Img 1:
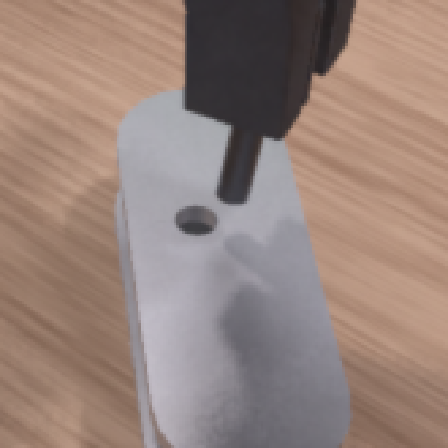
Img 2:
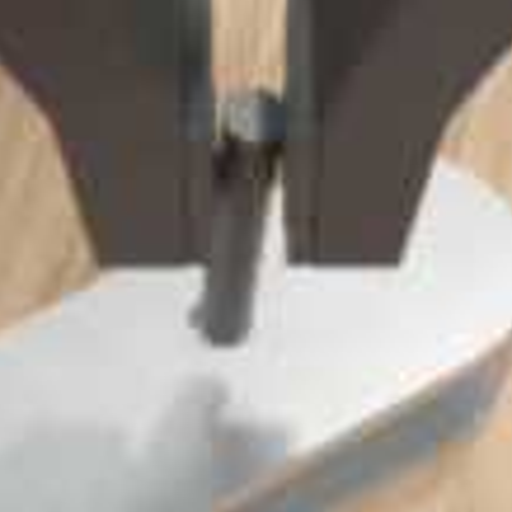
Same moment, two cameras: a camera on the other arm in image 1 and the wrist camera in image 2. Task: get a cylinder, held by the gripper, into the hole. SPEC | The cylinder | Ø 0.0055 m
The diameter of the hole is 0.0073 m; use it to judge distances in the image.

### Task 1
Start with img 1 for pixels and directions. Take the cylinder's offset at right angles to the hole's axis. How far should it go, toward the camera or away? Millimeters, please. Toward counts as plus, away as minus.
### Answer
-1.6 mm
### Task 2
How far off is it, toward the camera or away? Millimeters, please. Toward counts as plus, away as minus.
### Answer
+1.6 mm
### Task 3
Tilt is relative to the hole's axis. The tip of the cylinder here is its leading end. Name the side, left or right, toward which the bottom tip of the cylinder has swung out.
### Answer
left
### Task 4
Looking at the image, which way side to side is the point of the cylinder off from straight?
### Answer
Left
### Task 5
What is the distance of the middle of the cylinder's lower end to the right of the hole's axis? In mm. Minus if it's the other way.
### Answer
+5.4
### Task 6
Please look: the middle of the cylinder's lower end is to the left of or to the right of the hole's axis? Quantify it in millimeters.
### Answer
Right, 5.4 mm
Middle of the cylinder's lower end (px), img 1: [232, 194]
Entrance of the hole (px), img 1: [196, 220]
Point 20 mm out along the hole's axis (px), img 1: [205, 126]
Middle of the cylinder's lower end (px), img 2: [223, 324]
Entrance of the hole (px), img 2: [220, 322]
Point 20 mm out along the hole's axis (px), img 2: [217, 201]
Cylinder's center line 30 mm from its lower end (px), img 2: [251, 137]
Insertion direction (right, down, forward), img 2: [0.00, 0.38, 0.93]
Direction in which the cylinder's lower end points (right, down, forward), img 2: [-0.09, 0.31, 0.94]
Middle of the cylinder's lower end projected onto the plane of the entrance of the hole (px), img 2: [224, 367]
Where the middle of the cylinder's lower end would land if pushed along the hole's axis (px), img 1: [228, 229]
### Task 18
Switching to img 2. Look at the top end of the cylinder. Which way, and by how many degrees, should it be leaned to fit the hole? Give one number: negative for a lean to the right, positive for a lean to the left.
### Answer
+5°
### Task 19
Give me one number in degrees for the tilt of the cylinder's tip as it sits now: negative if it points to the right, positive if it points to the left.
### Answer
+5°
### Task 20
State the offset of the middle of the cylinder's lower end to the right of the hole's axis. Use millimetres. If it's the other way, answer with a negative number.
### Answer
+0.3
